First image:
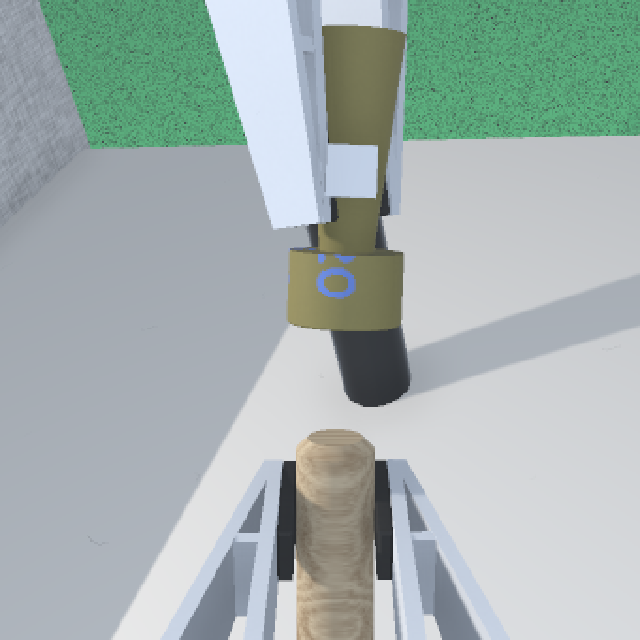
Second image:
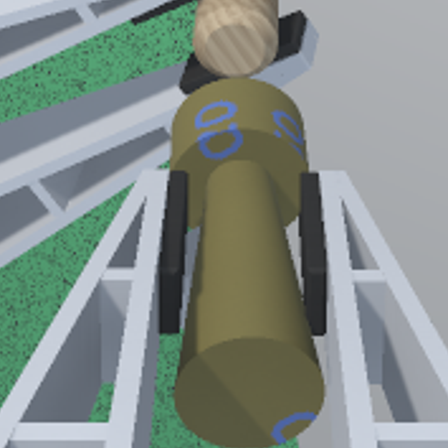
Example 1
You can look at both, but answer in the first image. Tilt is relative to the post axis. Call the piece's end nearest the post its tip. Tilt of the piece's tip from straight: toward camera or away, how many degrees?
Toward, 3°
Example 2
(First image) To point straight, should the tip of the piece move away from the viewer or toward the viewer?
away
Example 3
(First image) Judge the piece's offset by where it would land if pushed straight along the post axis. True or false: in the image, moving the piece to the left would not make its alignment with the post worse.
True
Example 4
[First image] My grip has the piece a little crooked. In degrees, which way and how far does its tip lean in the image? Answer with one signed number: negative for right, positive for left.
2°
